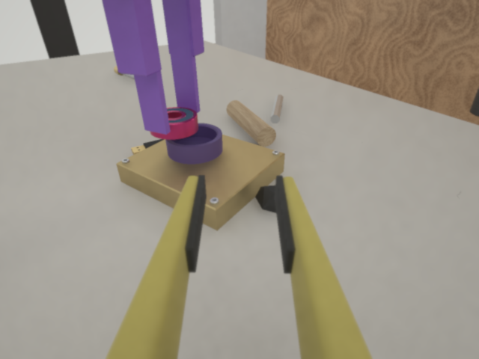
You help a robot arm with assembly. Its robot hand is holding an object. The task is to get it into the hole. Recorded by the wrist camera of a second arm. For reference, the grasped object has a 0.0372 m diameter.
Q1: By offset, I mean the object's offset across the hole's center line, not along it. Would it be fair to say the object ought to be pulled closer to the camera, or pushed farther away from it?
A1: pushed

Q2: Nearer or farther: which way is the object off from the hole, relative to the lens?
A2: Nearer

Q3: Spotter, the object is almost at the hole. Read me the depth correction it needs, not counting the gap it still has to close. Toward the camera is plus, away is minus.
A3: -6.2 mm

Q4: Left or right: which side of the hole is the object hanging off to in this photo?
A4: left

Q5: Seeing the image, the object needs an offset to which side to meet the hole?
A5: The right
